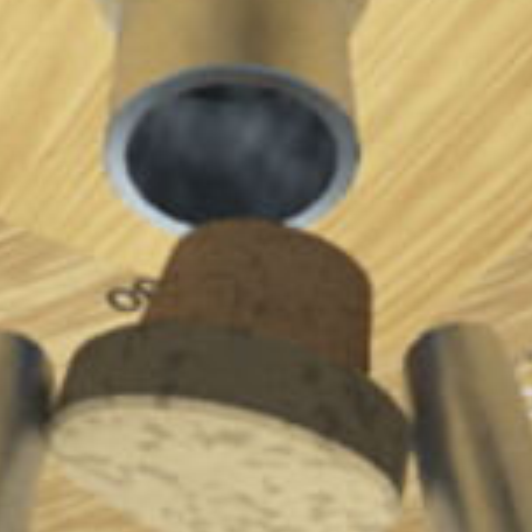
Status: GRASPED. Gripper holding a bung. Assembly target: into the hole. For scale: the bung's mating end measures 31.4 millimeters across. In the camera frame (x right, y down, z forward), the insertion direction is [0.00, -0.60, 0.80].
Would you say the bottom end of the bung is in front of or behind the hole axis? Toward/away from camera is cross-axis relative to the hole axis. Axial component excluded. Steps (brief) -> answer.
Leading end at (270, 280), hole at (231, 162)
Gap along the axis ≈ 24.0 mm
Pushed straight in, it lands at (267, 153)
Its miss has a component of 8.5 px toward the viewer
Scale that way ≈ 4.71 px/mm
Offset = 8.5 / 4.71 = 1.8 mm
Answer: In front
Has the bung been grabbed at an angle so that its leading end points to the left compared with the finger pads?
No
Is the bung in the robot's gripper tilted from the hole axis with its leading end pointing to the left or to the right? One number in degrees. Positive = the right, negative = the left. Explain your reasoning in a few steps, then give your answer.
Leading end at (270, 280)
30 mm back along its center line: (220, 481)
If it were straight, that would be at (275, 473)
The difference has a component of 54.5 px to the left
At about 8.37 px/mm, that's 54.5 / 8.37 = 6.5 mm
Its rear end leans asin(6.5 / 30) = 13° that way, so its leading end points to the right
Answer: 13
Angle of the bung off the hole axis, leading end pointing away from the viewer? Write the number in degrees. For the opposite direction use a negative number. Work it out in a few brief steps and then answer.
If it were straight, the bung would be seen about 51° from end-on
It's seen about 58° from end-on
Its rear end leans 58 - 51 = 7° away from the viewer, so its leading end points toward the viewer
Answer: -7
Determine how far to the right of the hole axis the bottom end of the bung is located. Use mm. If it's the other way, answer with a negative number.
5.3
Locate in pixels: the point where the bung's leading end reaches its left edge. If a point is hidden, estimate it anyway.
(170, 262)
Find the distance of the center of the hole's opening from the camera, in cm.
18.5 cm
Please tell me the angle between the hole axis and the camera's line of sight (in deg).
46°
